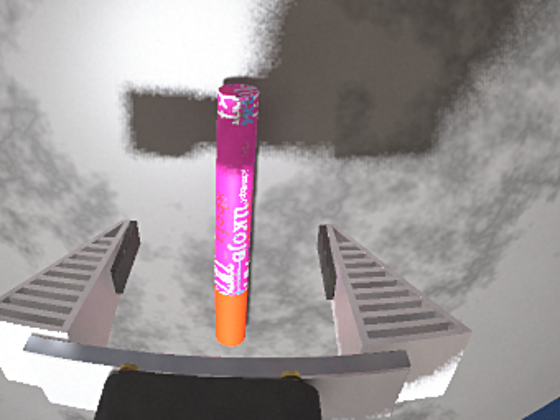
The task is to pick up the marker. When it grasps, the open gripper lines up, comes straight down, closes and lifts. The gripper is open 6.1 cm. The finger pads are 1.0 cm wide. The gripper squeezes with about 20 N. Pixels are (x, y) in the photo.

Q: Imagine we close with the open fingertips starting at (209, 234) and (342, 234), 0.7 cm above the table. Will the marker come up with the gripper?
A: Yes
